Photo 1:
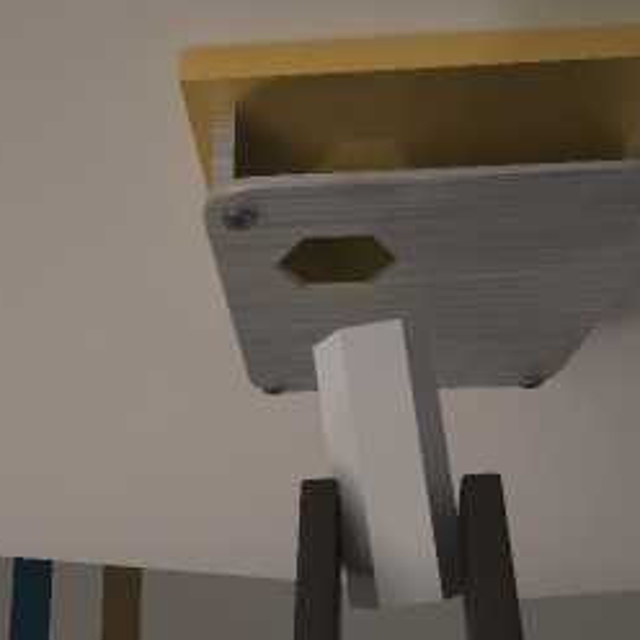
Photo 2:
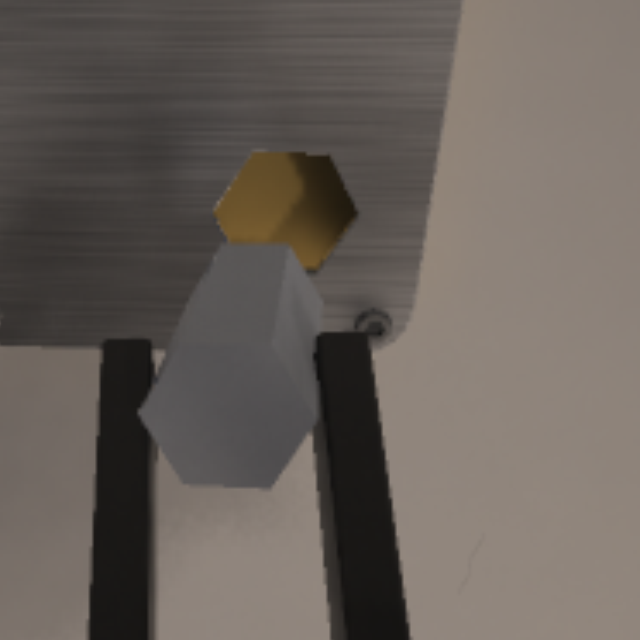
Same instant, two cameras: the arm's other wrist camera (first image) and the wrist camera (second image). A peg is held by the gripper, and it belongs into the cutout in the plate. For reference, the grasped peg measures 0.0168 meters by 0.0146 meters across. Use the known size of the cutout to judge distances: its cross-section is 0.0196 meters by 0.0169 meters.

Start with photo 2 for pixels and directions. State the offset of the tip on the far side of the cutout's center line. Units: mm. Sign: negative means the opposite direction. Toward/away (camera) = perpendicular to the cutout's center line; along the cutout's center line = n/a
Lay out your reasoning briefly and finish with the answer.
Photo 2: tip at (254, 300), cutout at (285, 214)
Photo 1: tip at (370, 337), cutout at (337, 266)
Let g be the gap along the axis, d the offset away from photo 2's camera, and s the offset to the right in photo 2
s ≈ -5.6 mm
In photo 2 it looks 9.6 mm out along the axis: 0.36 g + 0.93 d + 0.05 s = 9.6
In photo 1 it looks 10.0 mm out along the axis: 0.88 g - 0.46 d + 0.09 s = 10.0
Solving: g = 14.5 mm, d = 5.0 mm
Final answer: 5.0
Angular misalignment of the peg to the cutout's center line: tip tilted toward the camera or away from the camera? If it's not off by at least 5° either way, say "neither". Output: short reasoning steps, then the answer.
Tip at (254, 300)
30 mm back along its center line: (233, 386)
If it were straight, that would be at (269, 426)
The difference has a component of 42.0 px toward the camera
At about 8.44 px/mm, that's 42.0 / 8.44 = 5.0 mm
Its rear end leans asin(5.0 / 30) = 10° that way, so its tip points away from the camera
Final answer: Away
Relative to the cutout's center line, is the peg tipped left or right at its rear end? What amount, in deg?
Left, 5°
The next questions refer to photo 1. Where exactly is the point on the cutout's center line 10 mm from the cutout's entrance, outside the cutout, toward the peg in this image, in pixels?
(338, 326)
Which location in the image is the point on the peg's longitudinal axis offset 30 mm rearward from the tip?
(400, 543)
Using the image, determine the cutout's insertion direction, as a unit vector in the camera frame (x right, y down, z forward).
[0.00, -0.98, 0.18]
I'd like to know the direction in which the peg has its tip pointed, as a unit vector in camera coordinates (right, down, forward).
[-0.14, -0.99, 0.05]
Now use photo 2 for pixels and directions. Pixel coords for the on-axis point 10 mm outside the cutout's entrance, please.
(291, 242)
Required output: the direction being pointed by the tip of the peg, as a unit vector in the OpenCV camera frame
[0.24, -0.36, 0.90]
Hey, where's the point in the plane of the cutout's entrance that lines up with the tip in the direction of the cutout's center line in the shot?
(249, 255)
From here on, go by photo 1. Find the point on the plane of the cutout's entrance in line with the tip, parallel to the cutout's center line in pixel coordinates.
(367, 244)
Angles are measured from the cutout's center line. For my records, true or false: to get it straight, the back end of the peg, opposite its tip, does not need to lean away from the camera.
True
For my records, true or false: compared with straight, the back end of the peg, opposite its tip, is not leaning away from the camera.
False
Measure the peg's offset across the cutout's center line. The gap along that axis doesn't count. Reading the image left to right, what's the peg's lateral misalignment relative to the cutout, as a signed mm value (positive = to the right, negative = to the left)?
+4.7 mm
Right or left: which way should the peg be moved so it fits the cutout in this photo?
left
